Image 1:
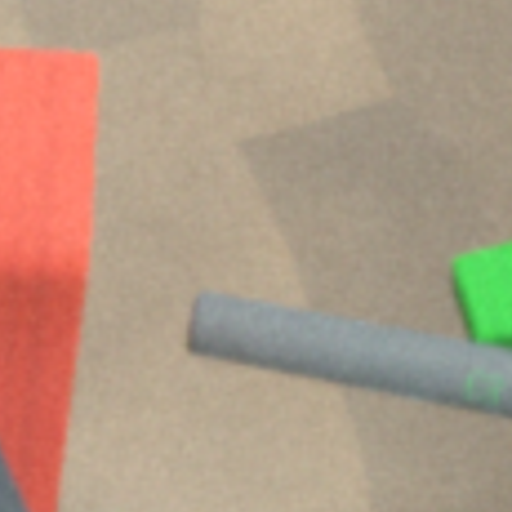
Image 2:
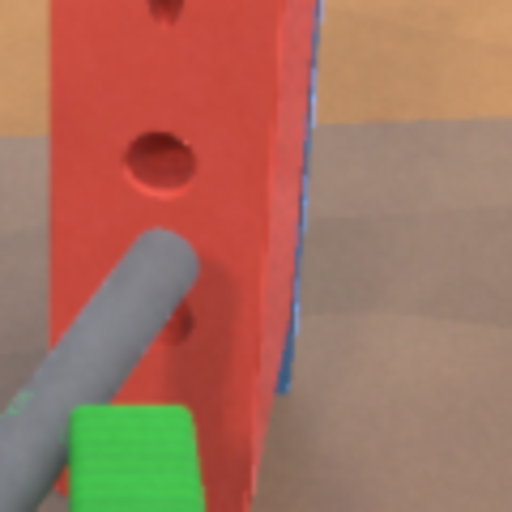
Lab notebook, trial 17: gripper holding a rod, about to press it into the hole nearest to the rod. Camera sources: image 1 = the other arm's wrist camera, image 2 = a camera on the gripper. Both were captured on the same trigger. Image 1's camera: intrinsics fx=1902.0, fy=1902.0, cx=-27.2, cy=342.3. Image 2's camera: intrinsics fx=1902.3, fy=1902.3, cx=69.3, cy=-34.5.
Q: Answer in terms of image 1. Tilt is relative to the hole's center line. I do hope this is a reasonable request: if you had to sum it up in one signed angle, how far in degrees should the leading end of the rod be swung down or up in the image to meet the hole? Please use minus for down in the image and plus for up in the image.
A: -8°

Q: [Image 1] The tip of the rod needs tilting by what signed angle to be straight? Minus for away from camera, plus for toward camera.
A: +9°

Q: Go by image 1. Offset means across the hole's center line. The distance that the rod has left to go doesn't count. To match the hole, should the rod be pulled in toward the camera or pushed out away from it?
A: Pulled in

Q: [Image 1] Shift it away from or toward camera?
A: Toward

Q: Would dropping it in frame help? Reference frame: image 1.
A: Yes

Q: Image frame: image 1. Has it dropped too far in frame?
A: No
